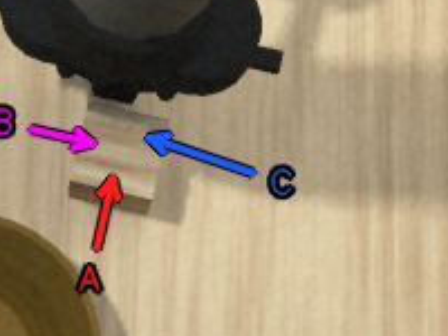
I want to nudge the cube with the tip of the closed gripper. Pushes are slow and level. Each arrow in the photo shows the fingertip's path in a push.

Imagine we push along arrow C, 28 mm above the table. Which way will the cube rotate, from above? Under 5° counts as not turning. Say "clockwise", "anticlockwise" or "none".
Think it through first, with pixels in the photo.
The push goes from [251, 172] to [149, 137].
In the photo, it goes mostly left.
The center of mass is at [117, 159]. Projected to the push's height, it's at [118, 154].
The push's line passes above the center of mass.
Pushing left, above the center of mass, turns it counterclockwise.
Answer: anticlockwise
